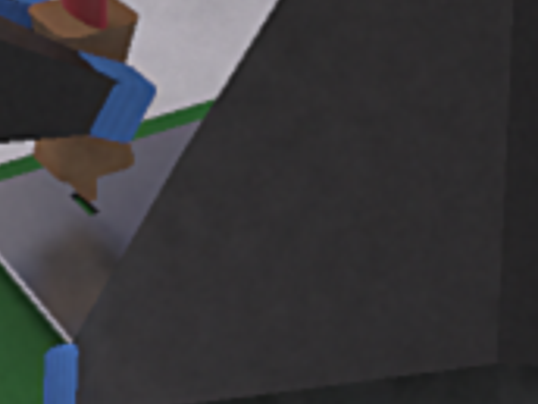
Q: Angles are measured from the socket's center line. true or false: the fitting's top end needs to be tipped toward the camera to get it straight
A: true
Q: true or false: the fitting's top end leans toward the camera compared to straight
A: false
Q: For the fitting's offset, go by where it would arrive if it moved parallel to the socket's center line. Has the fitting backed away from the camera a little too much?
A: No
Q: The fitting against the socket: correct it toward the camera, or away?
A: away
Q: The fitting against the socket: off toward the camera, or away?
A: toward the camera
